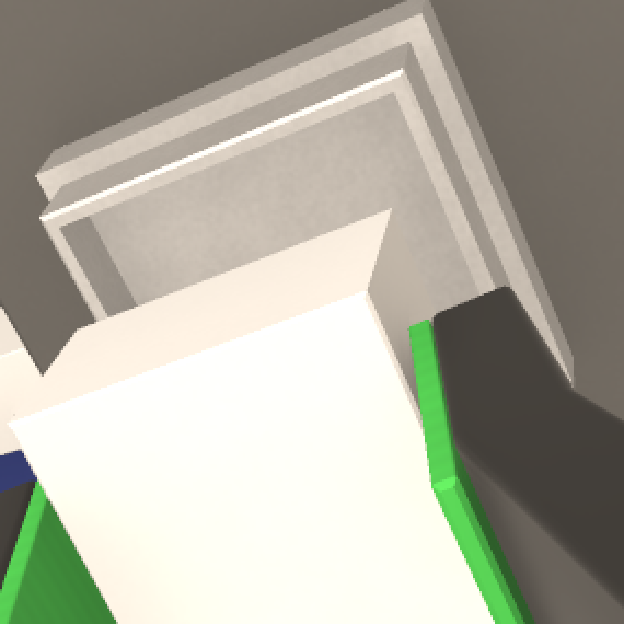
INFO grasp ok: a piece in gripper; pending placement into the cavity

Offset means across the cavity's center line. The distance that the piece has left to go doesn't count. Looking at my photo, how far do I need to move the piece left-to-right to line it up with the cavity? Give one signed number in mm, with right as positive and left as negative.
-2.7 mm
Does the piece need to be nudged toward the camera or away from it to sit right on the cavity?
Toward it
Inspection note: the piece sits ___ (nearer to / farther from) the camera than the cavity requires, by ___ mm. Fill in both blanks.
Farther from, 3.0 mm
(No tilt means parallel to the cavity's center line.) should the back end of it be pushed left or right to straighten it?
right
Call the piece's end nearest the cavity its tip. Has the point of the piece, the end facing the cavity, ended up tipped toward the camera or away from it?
Away from it
